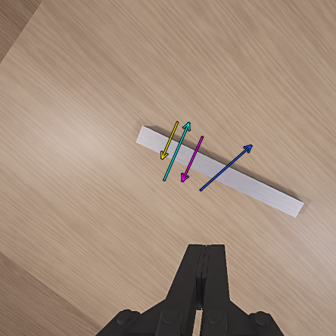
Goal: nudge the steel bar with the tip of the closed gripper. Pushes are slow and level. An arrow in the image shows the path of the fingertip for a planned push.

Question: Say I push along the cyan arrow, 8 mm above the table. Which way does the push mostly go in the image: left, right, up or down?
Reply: up

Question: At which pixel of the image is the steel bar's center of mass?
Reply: [222, 172]

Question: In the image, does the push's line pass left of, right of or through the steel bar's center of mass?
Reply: Left of it

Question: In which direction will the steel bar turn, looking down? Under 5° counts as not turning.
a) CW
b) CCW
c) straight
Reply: a
